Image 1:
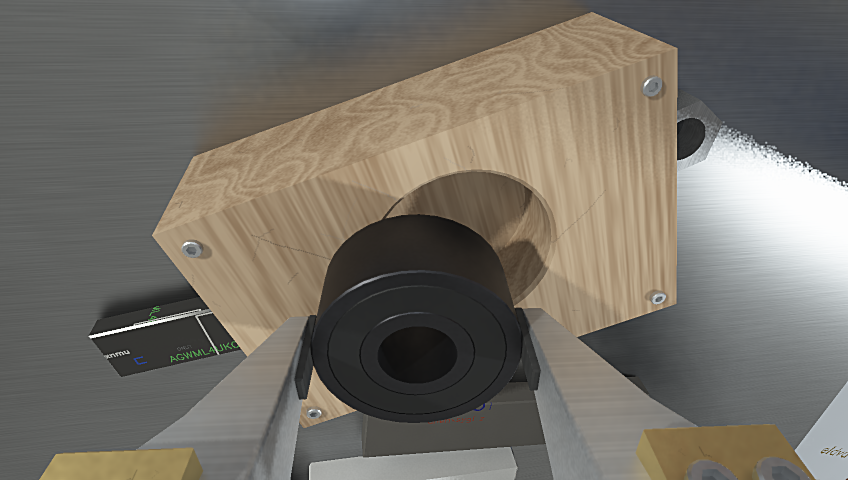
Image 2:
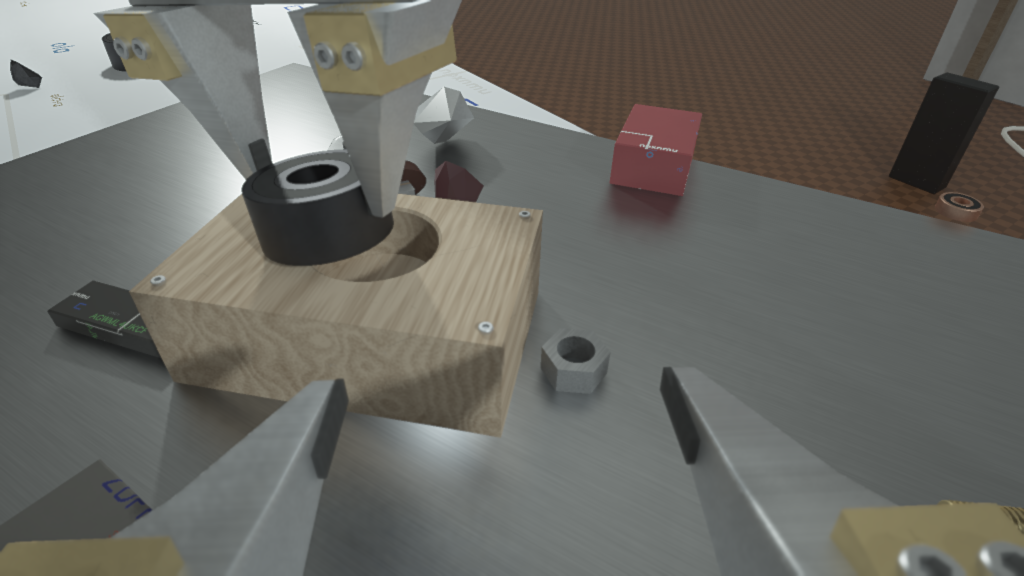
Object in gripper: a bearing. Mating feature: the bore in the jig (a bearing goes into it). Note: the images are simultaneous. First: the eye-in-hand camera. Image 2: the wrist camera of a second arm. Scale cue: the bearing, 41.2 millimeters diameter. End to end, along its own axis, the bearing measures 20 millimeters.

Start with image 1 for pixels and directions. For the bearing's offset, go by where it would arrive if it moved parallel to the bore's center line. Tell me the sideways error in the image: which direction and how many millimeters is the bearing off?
Left, 13 mm

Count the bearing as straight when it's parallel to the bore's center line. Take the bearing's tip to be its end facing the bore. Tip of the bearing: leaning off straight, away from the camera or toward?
Away

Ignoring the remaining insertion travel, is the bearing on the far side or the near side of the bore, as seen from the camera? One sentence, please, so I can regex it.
It is on the far side.

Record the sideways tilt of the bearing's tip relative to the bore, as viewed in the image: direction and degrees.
Right, 6°
